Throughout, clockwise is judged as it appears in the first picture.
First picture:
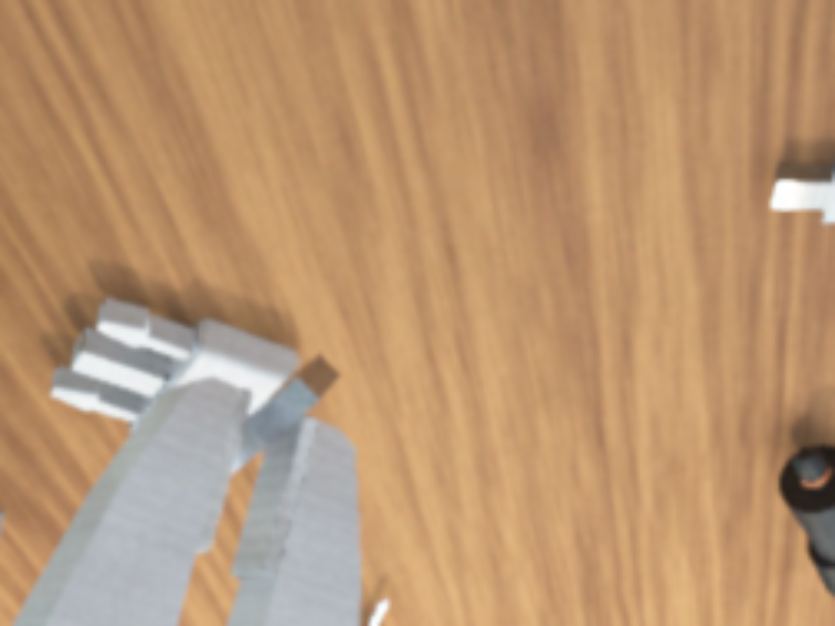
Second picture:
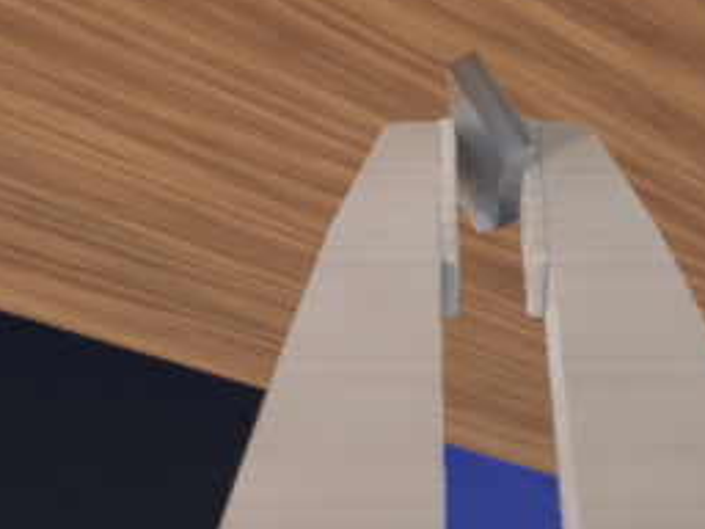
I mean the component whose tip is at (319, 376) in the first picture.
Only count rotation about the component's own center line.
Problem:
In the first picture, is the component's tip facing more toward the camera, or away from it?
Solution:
toward

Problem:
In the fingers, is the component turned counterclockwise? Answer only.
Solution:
no
